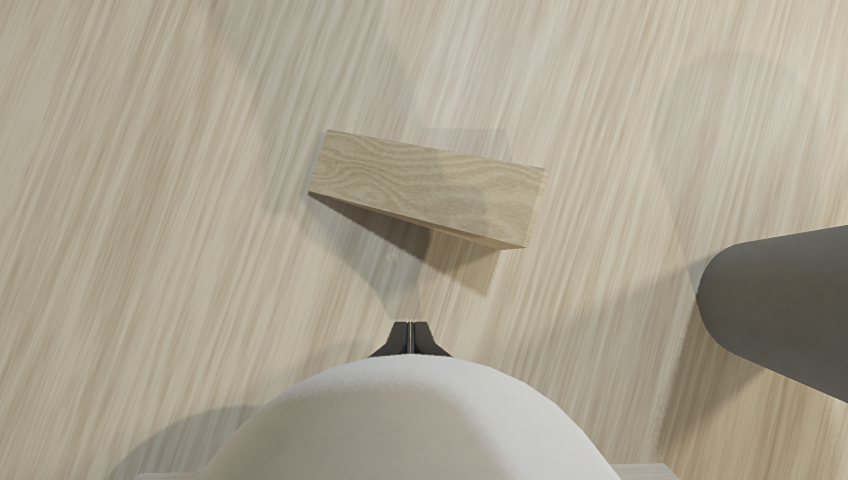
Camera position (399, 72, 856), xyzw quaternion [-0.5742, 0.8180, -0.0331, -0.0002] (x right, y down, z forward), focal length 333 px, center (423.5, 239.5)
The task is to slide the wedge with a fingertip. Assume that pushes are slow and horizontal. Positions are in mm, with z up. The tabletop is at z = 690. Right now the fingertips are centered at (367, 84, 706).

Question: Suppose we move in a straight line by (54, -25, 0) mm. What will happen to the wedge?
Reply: It slides, and turns clockwise by about 15° (seen from above).
